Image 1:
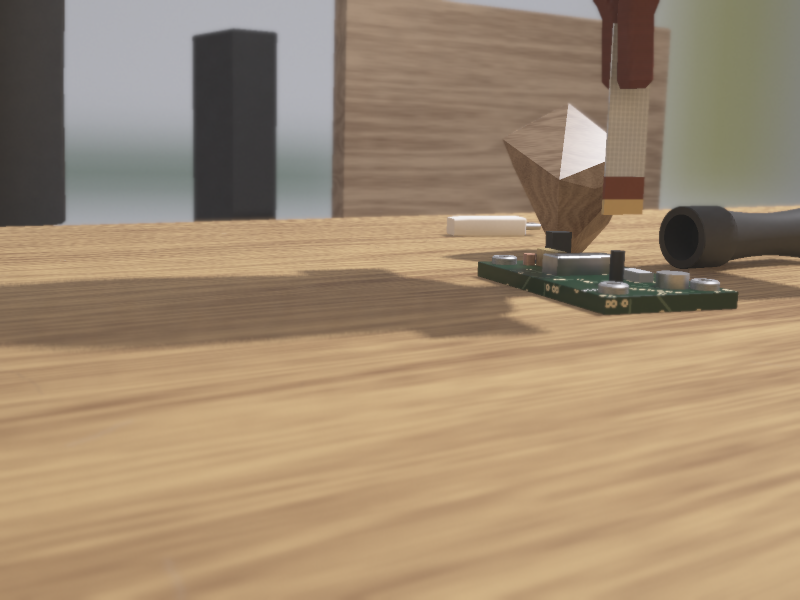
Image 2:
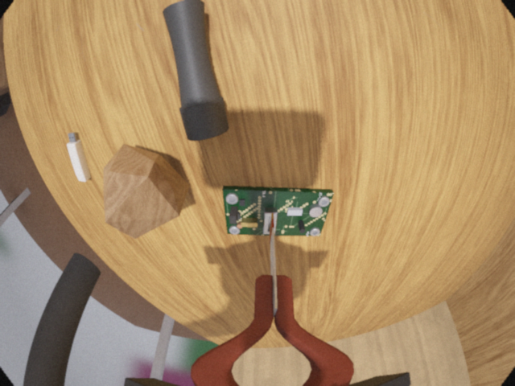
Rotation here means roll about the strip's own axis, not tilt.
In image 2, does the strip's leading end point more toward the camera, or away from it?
Away
